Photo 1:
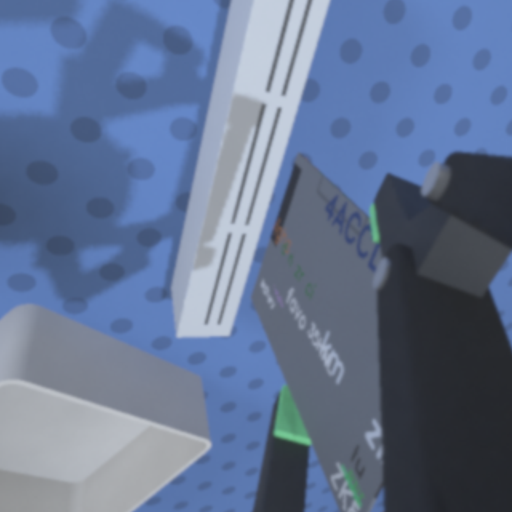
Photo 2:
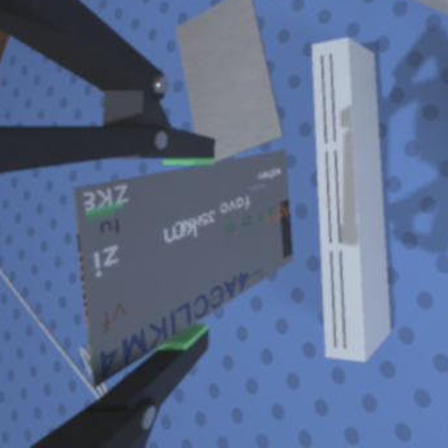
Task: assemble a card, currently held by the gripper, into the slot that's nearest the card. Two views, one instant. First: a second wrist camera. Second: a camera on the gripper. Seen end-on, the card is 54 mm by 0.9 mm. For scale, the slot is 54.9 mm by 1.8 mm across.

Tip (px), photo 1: (274, 228)
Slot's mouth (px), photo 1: (247, 167)
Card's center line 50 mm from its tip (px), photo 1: (330, 318)
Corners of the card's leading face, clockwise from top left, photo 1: (296, 156), (298, 156), (254, 294), (251, 294)
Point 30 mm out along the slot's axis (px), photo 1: (263, 205)
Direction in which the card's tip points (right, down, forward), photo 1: [-0.41, -0.43, 0.81]
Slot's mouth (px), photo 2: (337, 195)
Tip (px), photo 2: (289, 205)
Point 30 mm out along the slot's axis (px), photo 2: (307, 201)
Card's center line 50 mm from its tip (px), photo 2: (200, 241)
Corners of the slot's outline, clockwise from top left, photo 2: (334, 151), (336, 150), (341, 242), (338, 242)
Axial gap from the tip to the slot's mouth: 45.0 mm
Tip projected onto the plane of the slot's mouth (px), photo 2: (337, 195)
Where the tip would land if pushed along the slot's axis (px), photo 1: (247, 167)
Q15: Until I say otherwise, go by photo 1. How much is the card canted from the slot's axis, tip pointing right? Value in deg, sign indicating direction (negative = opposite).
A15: -4
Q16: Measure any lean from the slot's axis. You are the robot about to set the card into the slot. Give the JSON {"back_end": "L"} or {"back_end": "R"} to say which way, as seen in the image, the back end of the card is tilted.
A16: {"back_end": "R"}
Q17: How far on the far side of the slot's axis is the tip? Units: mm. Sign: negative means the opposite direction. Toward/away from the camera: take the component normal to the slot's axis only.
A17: 0.1
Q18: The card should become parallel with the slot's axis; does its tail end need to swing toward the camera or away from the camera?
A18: Away
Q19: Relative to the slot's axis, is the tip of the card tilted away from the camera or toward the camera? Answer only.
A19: Away
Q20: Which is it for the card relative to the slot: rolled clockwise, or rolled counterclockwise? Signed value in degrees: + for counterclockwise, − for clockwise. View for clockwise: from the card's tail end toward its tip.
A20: -4
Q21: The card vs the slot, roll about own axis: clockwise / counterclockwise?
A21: Clockwise
